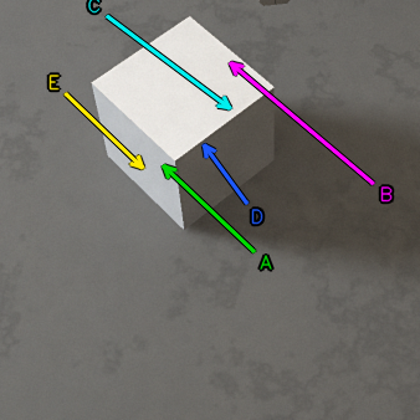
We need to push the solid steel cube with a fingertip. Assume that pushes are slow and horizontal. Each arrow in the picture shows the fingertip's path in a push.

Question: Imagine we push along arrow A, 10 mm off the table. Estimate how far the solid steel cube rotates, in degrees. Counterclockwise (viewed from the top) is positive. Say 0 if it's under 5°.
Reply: -41
